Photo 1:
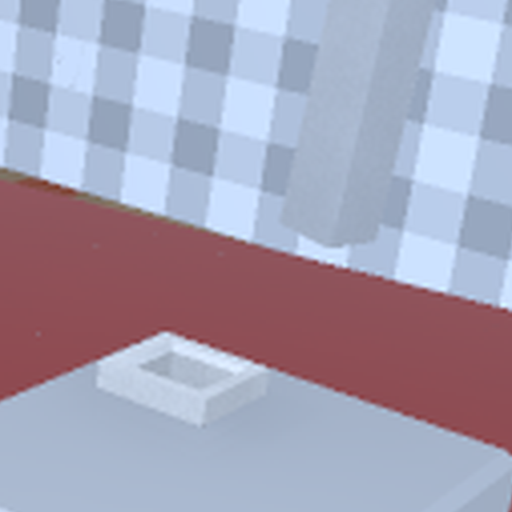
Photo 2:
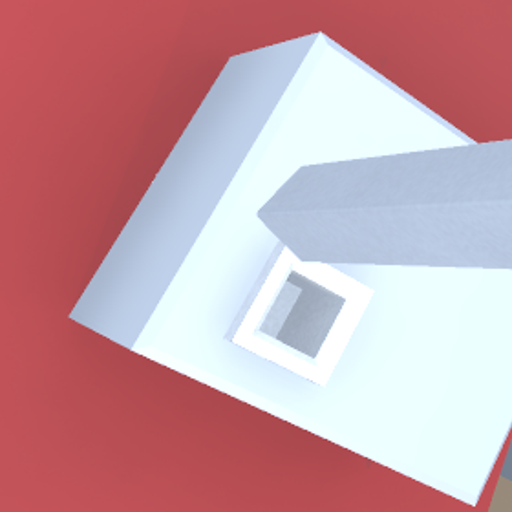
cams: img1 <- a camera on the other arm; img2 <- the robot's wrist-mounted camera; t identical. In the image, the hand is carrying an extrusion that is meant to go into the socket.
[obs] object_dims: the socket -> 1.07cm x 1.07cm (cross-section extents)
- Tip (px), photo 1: (327, 231)
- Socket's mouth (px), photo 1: (185, 364)
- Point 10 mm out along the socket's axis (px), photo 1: (195, 297)
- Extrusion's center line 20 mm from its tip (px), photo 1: (359, 95)
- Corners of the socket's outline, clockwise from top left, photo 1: (132, 362), (173, 344), (238, 366), (198, 386)
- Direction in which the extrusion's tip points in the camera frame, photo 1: [-0.14, 0.90, 0.40]
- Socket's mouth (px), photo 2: (306, 315)
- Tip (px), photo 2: (303, 213)
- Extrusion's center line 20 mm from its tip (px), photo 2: (374, 210)
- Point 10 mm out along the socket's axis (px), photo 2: (331, 322)
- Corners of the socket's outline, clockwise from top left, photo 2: (294, 269), (349, 300), (317, 359), (260, 331)
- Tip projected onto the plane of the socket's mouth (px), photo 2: (255, 210)
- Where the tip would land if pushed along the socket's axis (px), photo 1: (305, 360)

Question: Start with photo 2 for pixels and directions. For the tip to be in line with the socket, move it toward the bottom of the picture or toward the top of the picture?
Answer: Down

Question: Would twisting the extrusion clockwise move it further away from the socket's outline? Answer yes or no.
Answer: Yes

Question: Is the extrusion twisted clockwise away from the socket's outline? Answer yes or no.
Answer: Yes

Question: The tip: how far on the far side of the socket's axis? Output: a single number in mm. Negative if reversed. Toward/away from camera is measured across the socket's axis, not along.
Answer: -11.8

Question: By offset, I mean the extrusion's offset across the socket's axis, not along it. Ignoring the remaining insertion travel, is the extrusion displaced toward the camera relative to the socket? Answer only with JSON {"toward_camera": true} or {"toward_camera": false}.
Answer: {"toward_camera": true}

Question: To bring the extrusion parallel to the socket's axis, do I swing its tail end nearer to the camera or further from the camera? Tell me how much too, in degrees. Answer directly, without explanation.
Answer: 3° nearer

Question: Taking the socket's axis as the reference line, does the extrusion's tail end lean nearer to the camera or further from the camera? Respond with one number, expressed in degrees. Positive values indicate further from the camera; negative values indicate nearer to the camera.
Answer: 3
